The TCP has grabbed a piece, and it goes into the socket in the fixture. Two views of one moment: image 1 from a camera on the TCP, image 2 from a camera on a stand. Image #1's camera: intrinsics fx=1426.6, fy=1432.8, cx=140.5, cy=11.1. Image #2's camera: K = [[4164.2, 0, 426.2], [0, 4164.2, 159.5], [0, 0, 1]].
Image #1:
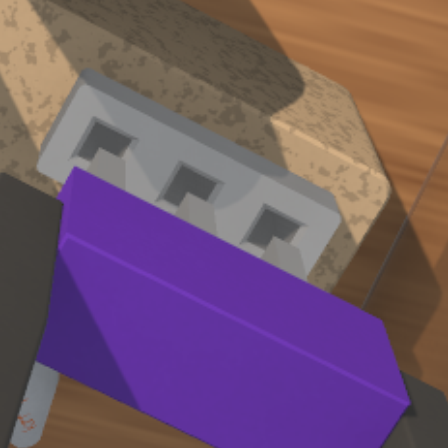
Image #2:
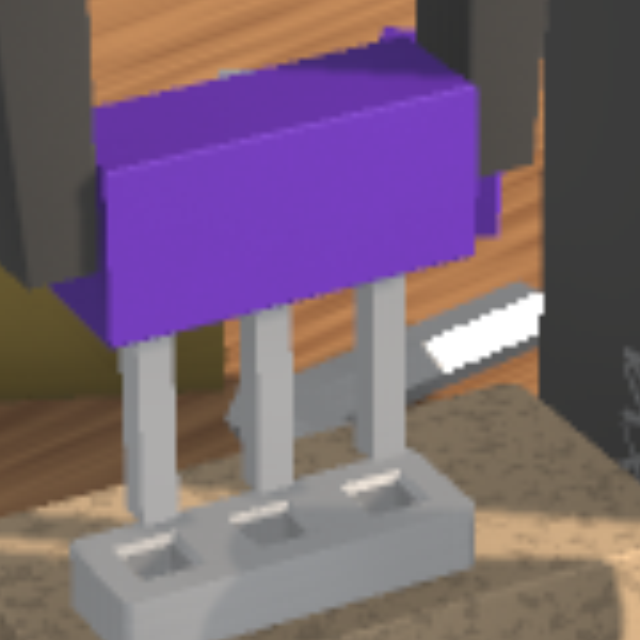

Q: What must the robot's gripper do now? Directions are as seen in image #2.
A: It's lined up and straight, so guide it straight in.

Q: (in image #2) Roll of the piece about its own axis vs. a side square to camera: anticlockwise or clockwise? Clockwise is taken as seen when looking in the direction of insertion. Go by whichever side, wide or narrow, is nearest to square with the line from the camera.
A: anticlockwise
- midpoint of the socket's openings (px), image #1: (189, 193)
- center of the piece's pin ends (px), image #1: (193, 210)
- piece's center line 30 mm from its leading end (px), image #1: (203, 329)
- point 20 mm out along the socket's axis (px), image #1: (194, 262)
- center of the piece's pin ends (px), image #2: (268, 481)
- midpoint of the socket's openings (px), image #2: (273, 523)
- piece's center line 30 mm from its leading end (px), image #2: (262, 193)
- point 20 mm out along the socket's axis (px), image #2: (271, 336)
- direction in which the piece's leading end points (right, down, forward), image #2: [0.00, 0.90, 0.44]
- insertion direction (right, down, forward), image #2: [0.00, 0.90, 0.43]
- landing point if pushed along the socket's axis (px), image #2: (268, 524)
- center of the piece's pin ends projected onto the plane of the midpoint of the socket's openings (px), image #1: (192, 196)
